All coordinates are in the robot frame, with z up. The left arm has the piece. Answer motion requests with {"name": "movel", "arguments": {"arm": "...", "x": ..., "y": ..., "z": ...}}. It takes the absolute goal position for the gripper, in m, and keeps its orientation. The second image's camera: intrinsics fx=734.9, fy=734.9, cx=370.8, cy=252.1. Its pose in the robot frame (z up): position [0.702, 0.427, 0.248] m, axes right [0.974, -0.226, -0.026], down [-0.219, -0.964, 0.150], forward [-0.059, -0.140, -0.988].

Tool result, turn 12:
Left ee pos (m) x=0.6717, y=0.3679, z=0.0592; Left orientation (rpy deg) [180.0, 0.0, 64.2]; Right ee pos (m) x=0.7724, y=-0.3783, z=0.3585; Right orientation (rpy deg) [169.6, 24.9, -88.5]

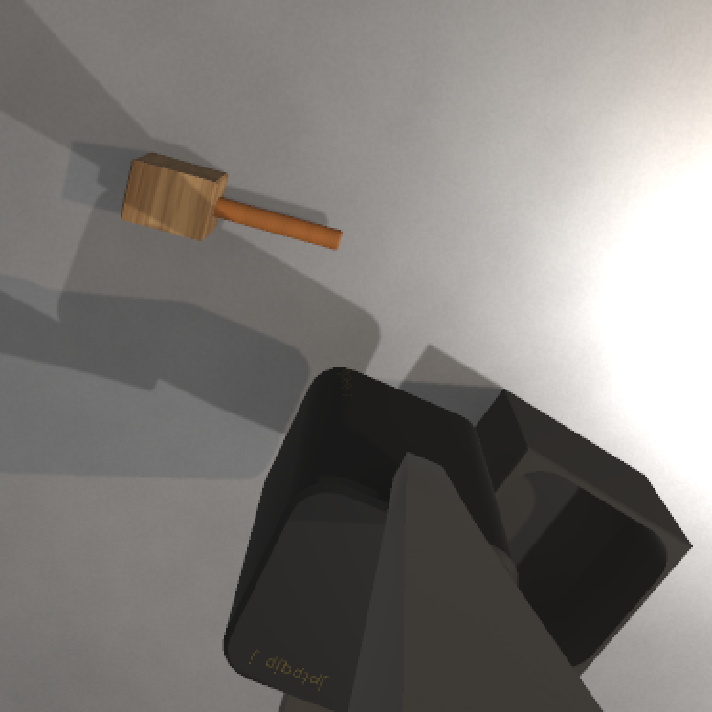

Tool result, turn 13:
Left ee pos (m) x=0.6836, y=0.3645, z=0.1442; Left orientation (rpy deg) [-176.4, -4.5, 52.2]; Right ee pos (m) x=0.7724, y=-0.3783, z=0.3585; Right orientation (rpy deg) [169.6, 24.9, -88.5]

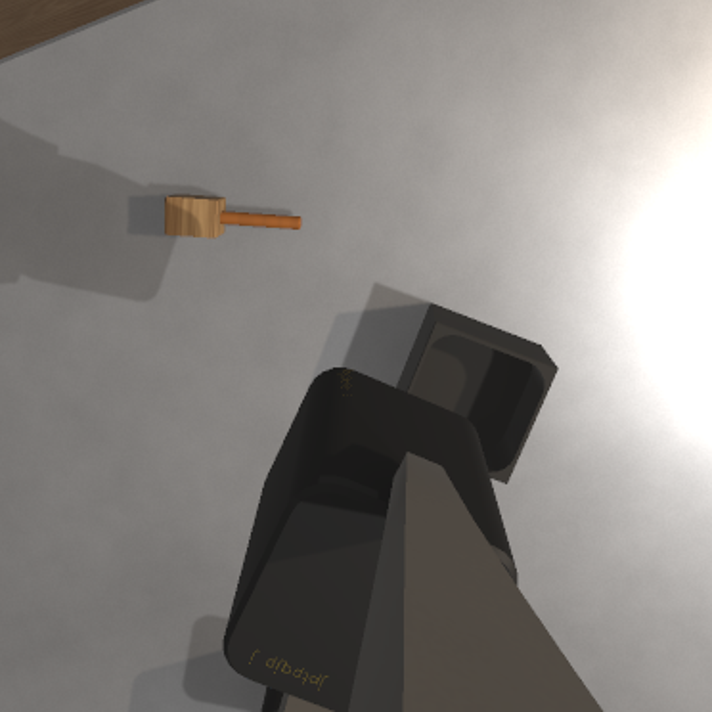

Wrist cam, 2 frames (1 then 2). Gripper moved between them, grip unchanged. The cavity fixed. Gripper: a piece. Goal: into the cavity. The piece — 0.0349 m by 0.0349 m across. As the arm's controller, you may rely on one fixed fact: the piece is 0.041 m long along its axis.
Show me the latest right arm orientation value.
[169.6, 24.9, -88.5]

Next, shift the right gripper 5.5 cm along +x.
{"name": "movel", "arguments": {"arm": "right", "x": 0.8274, "y": -0.3783, "z": 0.3585}}
